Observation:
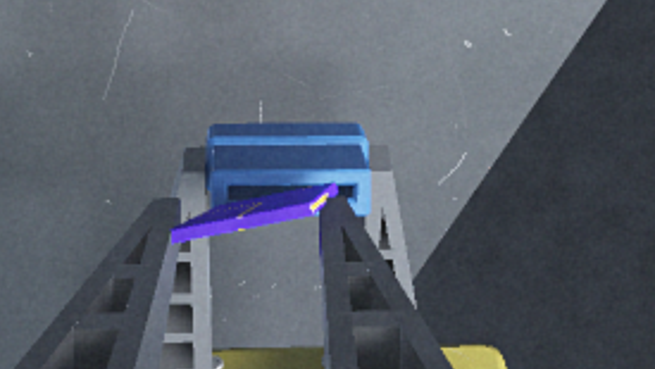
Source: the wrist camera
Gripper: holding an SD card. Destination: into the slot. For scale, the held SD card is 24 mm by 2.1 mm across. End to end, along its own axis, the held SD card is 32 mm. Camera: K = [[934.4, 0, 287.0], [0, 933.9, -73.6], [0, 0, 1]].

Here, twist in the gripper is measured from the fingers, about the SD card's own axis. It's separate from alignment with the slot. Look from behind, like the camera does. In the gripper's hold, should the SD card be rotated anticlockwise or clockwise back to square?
It should be rotated clockwise by 11.5 degrees.
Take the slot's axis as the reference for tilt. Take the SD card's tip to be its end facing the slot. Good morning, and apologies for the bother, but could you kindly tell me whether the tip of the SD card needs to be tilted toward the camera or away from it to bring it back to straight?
Toward
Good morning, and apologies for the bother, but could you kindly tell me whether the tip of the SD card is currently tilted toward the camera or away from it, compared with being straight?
Away
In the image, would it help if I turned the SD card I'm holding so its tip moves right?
No
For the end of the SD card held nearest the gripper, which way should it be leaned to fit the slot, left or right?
right
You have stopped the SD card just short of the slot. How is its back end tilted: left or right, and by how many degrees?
Left, 10.7°
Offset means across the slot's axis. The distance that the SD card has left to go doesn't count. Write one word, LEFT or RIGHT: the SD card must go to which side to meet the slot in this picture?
RIGHT
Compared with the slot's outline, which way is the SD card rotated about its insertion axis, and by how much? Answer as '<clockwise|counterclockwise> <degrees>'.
counterclockwise 13.7
